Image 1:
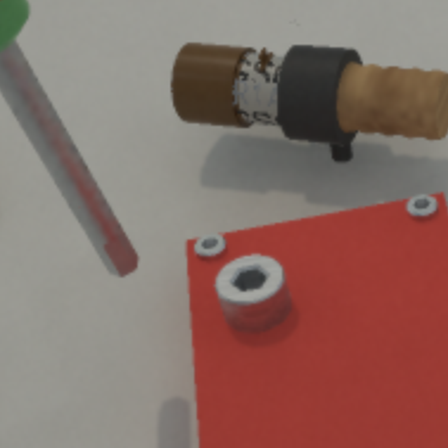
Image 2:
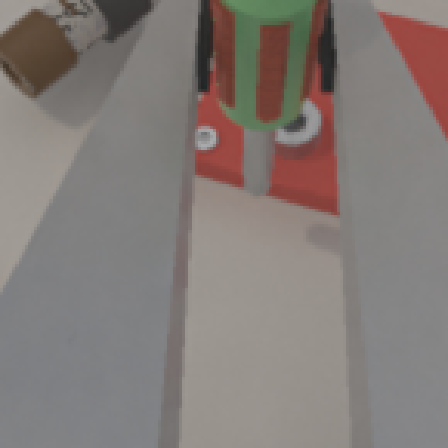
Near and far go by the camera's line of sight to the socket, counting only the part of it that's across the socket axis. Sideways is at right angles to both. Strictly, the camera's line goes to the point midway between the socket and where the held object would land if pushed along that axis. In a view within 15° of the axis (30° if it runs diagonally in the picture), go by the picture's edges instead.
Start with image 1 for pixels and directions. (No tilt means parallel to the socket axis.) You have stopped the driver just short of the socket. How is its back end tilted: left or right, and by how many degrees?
Left, 7°

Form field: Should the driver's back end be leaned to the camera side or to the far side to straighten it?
The back end should be leaned 3° to the far side.

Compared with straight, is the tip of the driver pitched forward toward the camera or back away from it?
The tip is pitched back away from the camera.

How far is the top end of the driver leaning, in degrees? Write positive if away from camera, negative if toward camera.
-3°

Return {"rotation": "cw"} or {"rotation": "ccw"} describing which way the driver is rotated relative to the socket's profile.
{"rotation": "ccw"}

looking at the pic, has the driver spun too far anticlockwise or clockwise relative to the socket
anticlockwise

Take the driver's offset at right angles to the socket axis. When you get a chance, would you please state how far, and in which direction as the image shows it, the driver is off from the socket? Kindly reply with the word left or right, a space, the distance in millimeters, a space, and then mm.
left 22.1 mm
